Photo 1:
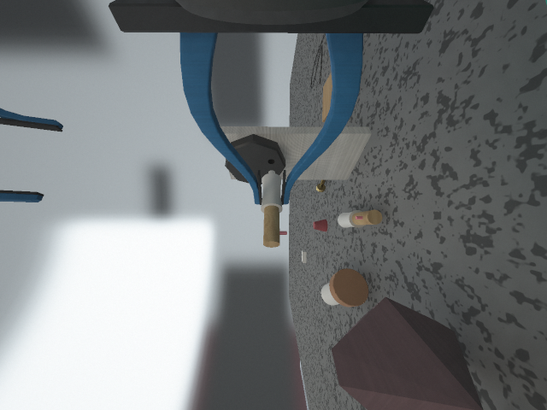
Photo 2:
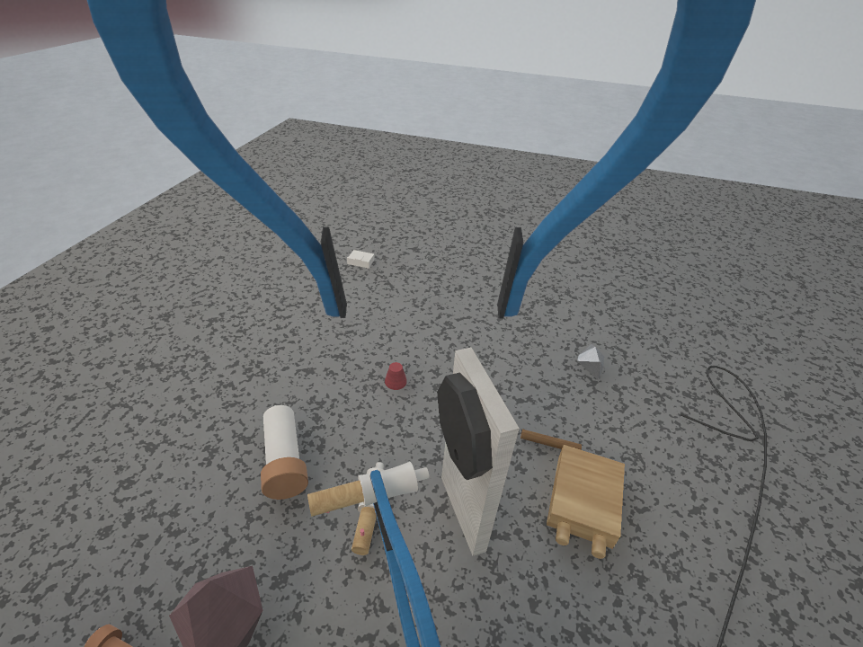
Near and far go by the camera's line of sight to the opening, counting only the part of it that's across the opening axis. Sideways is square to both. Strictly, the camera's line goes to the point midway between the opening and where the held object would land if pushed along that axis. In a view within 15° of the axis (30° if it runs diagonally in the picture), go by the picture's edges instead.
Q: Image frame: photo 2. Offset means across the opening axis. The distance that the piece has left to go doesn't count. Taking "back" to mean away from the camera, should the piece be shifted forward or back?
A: back

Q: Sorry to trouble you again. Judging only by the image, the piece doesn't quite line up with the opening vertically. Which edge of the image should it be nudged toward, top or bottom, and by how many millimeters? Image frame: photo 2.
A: Top, 5.3 mm
